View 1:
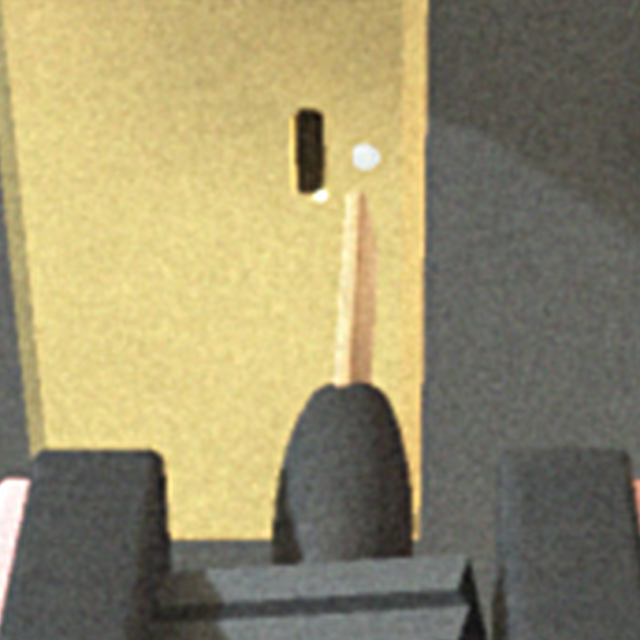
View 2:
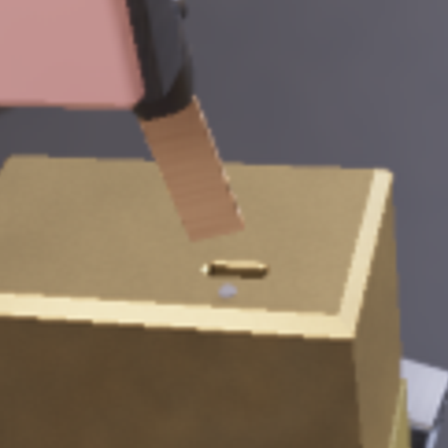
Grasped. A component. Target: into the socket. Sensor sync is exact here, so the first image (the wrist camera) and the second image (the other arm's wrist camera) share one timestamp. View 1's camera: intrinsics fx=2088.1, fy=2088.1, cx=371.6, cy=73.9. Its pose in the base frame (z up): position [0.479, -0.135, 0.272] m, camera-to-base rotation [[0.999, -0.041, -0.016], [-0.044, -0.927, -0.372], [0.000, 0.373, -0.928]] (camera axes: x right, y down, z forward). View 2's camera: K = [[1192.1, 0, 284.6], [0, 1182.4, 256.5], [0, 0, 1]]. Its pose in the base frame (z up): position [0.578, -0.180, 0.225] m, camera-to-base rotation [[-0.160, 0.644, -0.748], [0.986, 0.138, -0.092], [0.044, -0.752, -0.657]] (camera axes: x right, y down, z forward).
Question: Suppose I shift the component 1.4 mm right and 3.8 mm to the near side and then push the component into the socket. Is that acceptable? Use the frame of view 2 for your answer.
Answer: Not yet. That move goes the wrong way. Swing the component's back end 11 deg right and 7 deg to the near side, pivoting on its tip. Roll it 9 deg clockwise, as seen from its back end. Move the component 1.4 mm right and 3.8 mm to the far side. Then slide it straight in.
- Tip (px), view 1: (363, 222)
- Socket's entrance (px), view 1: (309, 155)
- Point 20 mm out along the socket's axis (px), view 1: (301, 315)
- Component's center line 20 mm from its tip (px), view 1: (349, 446)
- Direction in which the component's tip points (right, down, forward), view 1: [0.04, -0.67, 0.74]
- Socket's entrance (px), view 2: (236, 270)
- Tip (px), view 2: (217, 233)
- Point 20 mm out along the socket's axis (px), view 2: (213, 133)
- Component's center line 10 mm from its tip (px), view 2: (188, 161)
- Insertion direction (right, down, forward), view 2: [0.10, 0.77, 0.63]
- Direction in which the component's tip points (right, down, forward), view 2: [0.29, 0.79, 0.54]
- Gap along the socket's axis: 9.0 mm
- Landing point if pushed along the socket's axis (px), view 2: (228, 291)
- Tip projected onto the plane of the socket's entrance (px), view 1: (363, 155)

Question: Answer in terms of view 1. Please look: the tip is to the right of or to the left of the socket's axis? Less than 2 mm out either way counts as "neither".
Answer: Right
